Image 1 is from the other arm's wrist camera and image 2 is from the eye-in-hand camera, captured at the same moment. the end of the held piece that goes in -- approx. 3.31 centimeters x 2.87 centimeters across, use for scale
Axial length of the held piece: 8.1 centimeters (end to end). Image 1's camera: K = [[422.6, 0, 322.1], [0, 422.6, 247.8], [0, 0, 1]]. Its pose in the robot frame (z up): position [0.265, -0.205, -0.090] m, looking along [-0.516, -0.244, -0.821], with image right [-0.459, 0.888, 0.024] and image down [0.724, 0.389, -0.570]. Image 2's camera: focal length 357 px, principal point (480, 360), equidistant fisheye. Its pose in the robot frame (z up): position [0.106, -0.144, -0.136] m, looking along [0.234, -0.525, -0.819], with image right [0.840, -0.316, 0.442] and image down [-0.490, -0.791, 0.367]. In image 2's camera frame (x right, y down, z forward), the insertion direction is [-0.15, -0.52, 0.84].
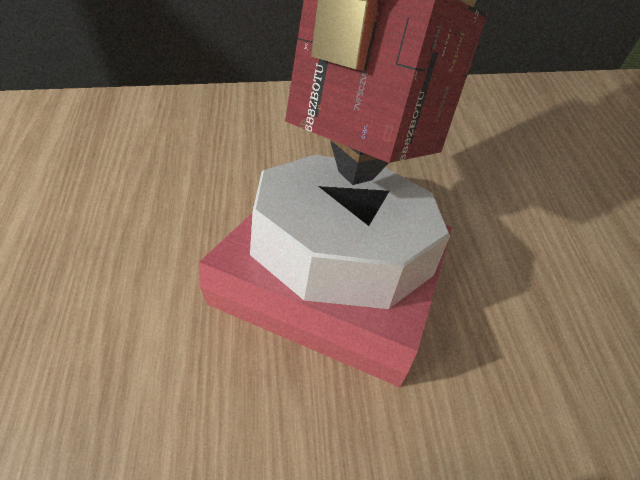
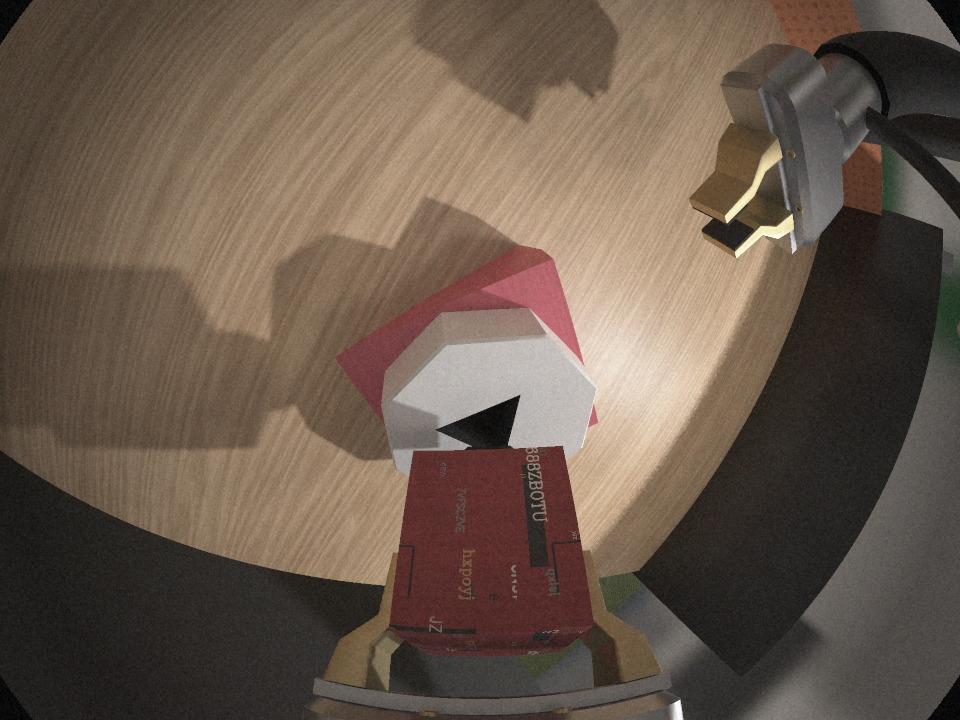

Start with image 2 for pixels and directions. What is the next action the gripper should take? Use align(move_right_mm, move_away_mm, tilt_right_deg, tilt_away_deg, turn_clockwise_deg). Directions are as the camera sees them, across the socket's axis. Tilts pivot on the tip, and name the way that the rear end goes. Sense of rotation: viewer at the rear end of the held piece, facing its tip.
align(1.5, -5.5, 10, -3, -19)
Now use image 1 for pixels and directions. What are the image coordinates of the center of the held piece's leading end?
(354, 179)
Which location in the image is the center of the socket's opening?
(358, 200)
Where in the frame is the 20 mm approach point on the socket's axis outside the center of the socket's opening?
(367, 164)
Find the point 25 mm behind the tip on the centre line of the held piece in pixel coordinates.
(366, 129)
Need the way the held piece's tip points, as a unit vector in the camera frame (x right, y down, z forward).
[-0.20, 0.87, 0.46]
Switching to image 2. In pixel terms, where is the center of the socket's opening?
(486, 429)
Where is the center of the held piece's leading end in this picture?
(489, 453)
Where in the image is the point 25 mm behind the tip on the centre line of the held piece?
(490, 503)
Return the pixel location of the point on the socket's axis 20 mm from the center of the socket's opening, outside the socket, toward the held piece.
(495, 463)
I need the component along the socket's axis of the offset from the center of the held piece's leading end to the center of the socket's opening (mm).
9
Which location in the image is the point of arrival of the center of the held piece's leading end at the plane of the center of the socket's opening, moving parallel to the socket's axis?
(485, 439)
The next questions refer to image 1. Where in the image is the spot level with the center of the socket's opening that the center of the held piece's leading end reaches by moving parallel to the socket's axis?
(351, 194)
